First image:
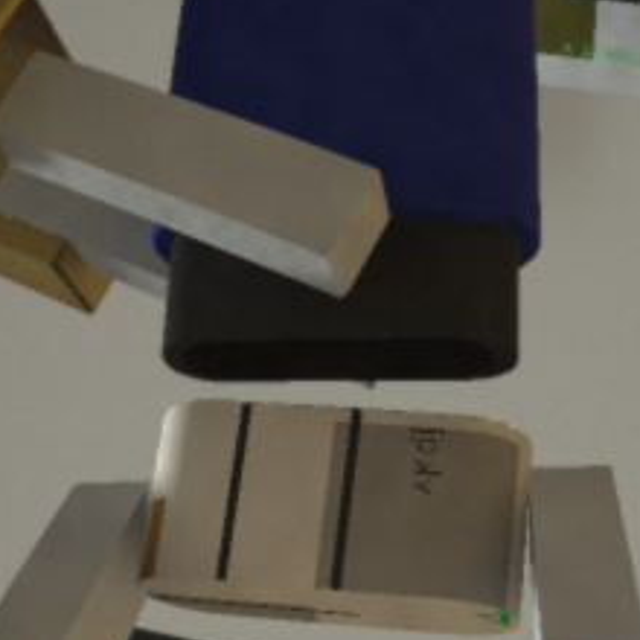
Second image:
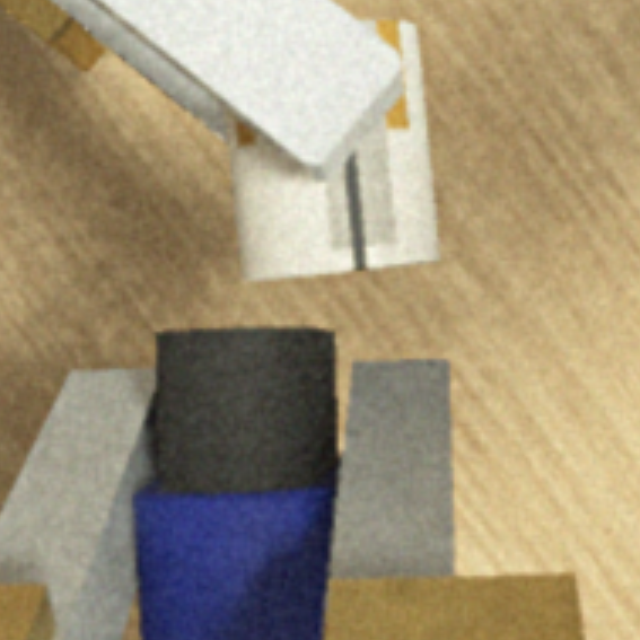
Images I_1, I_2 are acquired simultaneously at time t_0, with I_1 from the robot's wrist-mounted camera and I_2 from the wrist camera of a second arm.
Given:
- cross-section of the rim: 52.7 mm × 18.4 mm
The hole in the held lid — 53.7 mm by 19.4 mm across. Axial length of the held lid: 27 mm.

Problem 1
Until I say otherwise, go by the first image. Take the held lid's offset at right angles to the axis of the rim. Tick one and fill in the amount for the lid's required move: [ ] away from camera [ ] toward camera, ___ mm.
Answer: Toward camera, 12.6 mm
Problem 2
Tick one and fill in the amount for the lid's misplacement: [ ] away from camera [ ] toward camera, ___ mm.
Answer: Away from camera, 12.6 mm
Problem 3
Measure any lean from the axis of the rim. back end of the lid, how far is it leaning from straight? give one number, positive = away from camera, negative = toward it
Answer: -3.2°
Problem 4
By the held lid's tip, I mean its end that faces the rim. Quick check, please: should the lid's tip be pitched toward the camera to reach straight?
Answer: Yes
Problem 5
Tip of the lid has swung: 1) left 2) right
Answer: 2
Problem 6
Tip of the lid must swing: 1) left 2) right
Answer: 1
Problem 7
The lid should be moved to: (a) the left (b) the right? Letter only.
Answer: a
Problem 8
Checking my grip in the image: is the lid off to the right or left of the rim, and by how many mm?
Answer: Right, 1.8 mm
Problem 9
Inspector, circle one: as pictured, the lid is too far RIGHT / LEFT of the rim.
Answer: Right
